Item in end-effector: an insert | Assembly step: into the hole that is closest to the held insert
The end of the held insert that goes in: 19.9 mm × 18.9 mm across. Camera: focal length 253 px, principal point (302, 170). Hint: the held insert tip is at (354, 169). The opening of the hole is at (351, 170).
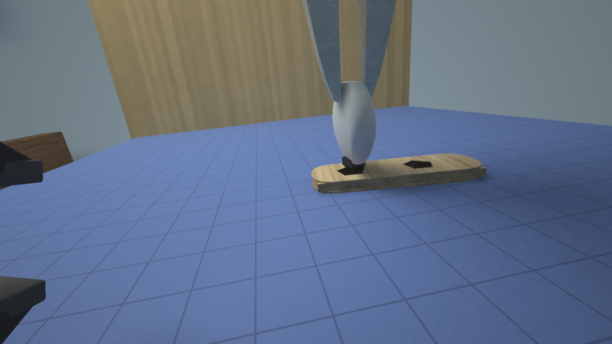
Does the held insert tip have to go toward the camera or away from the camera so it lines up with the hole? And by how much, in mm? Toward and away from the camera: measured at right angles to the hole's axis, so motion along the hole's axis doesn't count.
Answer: Unclear from this view: somewhere between 9.0 mm toward and 3.0 mm away. I'd look again from closer, or from another side.
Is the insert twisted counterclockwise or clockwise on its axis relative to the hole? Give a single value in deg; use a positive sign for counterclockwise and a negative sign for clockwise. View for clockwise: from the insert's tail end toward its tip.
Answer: 11
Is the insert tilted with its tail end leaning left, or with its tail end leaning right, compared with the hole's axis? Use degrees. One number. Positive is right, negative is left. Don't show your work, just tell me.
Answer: -1
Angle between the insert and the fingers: 2°
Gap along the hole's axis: 0.8 mm
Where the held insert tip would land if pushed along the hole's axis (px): (354, 170)
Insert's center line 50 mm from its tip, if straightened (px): (352, 111)
